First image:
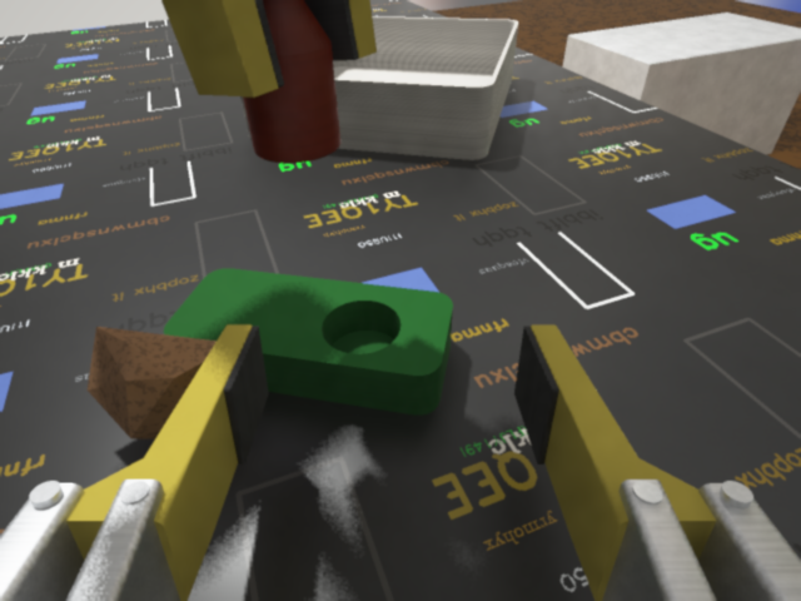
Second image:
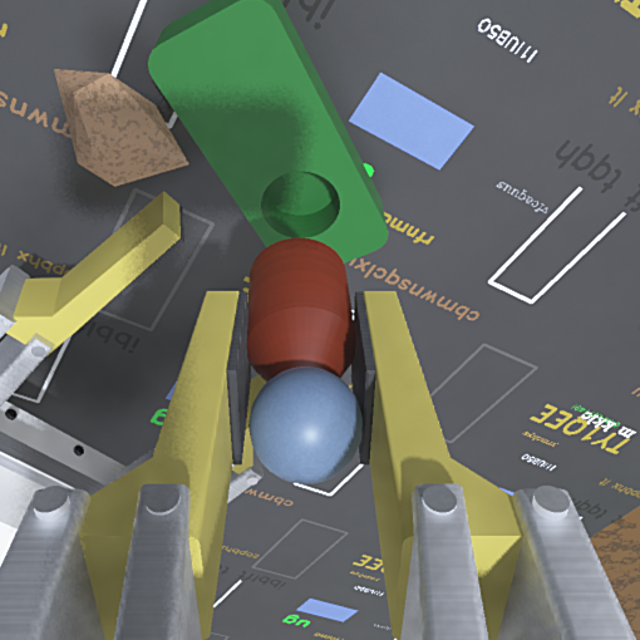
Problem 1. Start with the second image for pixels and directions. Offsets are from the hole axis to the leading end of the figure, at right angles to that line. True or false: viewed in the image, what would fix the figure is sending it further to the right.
True
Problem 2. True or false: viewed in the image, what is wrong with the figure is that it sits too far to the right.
False
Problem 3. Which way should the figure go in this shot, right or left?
It should go right.
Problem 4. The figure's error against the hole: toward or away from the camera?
Toward
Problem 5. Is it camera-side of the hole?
Yes.
